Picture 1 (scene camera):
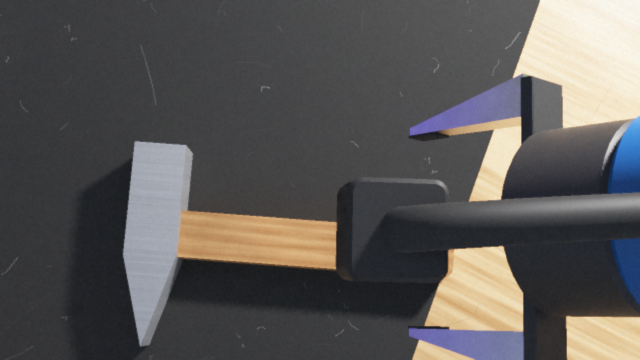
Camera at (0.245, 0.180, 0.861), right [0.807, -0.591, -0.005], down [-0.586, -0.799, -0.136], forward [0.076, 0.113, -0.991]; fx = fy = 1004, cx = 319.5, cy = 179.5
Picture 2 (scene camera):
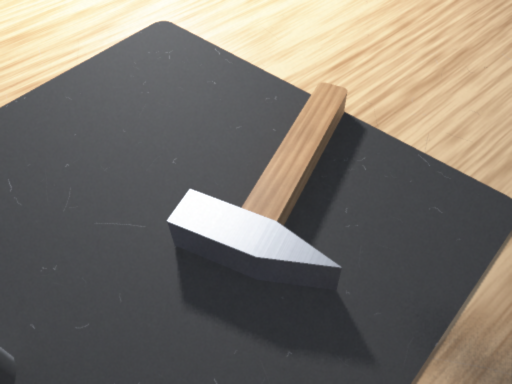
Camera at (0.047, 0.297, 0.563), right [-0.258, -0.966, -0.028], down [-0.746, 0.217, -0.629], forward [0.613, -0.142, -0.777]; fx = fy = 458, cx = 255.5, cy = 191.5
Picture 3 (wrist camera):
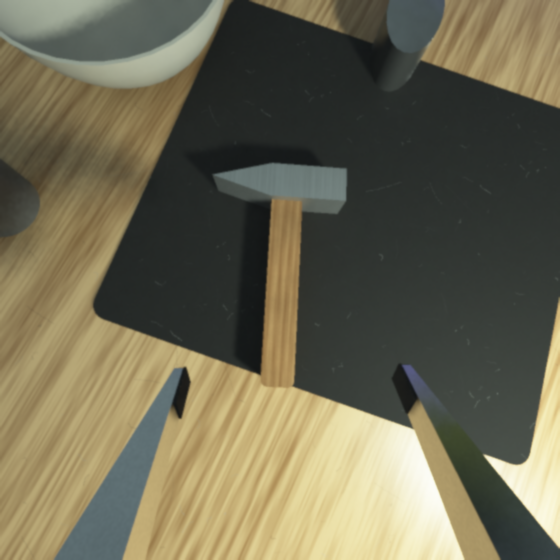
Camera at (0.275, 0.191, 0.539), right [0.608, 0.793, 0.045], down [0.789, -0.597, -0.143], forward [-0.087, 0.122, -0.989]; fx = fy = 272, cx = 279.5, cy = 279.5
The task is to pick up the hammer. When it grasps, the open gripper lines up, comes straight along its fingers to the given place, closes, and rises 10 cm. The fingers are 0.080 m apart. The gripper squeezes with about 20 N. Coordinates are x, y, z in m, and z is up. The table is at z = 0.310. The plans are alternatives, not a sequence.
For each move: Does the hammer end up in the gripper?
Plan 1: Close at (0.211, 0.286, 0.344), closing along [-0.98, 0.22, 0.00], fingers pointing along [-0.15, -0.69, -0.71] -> No.
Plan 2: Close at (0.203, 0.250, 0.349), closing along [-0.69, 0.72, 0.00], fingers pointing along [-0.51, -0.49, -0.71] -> No.
